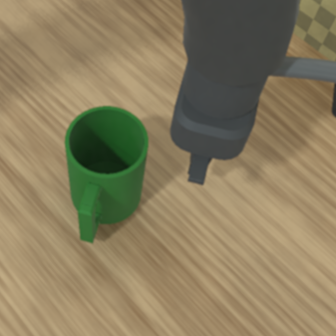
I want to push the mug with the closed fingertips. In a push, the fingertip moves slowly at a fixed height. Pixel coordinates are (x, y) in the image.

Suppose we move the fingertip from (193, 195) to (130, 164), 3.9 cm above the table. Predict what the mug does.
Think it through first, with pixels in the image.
In the image, it goes mostly left.
The center of mass is at (104, 177).
The push's line passes above the center of mass.
Pushing left, above the center of mass, turns it counterclockwise.
Answer: It slides, and turns counterclockwise by about 10° (seen from above).
